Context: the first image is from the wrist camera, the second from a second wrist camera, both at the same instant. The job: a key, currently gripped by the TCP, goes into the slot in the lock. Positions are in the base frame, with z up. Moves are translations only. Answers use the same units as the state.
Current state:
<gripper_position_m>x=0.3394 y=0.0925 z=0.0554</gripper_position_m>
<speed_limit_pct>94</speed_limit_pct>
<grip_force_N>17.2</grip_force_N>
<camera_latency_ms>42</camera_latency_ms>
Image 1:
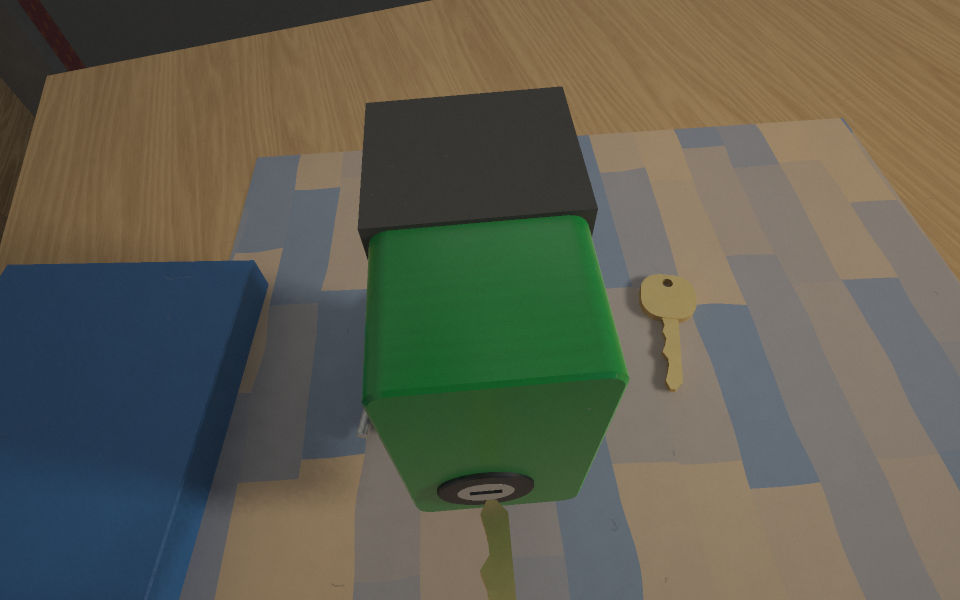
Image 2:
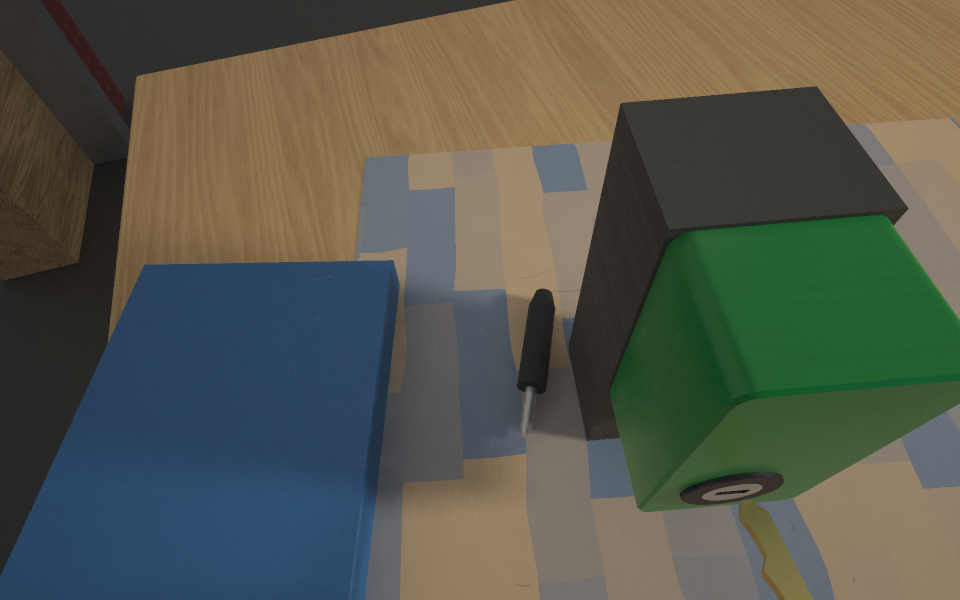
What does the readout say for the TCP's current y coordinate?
0.0925
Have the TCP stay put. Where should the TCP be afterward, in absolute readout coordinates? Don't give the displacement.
x=0.3394 y=0.0925 z=0.0554
